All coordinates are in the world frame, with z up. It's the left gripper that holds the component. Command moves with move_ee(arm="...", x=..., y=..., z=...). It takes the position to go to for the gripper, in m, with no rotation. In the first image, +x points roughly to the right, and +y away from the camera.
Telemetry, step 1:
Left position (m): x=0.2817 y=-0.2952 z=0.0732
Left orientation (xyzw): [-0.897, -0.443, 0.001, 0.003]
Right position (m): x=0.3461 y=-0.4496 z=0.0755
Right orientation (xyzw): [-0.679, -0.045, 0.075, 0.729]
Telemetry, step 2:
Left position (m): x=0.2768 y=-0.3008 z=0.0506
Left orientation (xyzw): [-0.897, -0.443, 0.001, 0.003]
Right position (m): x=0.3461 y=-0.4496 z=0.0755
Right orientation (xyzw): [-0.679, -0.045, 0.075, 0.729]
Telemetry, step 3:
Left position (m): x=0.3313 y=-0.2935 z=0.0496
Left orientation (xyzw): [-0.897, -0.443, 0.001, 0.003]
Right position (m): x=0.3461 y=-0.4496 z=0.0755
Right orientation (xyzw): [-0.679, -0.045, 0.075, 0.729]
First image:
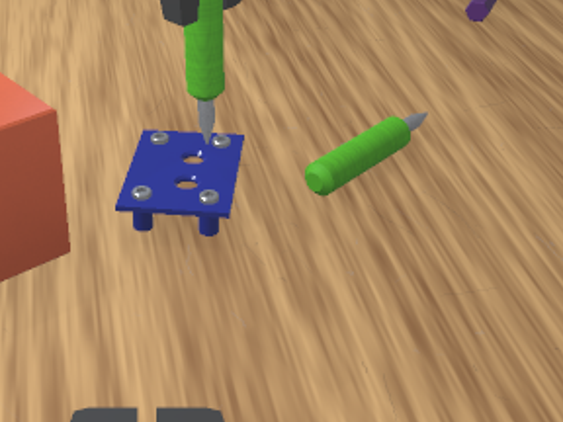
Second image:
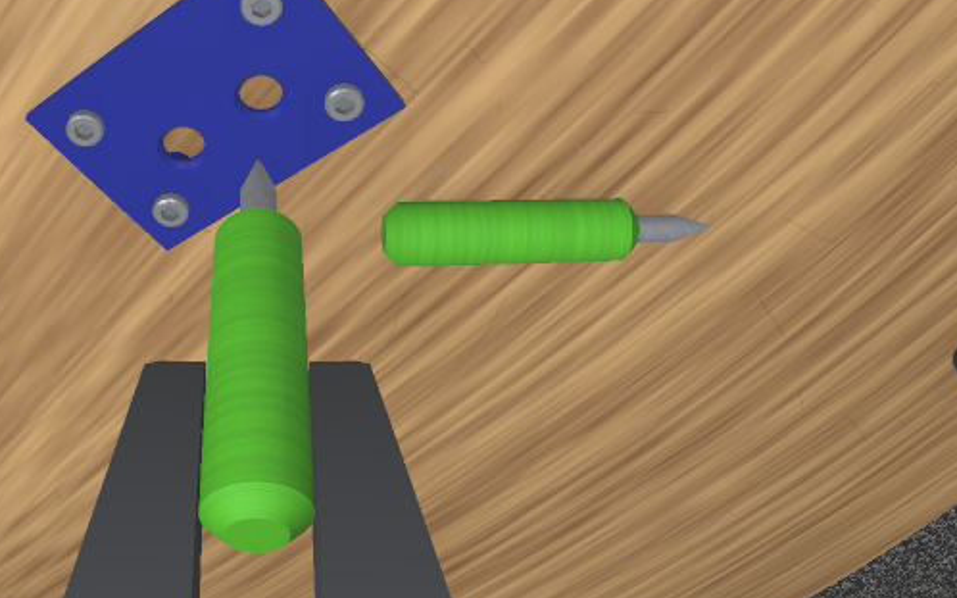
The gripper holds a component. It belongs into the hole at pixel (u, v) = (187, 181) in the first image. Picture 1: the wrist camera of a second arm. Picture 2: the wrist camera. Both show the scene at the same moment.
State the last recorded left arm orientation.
[-0.897, -0.443, 0.001, 0.003]
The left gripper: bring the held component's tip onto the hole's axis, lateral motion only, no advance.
move_ee(arm="left", x=0.3273, y=-0.3023, z=0.0496)
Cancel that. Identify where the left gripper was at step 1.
x=0.2817 y=-0.2952 z=0.0732
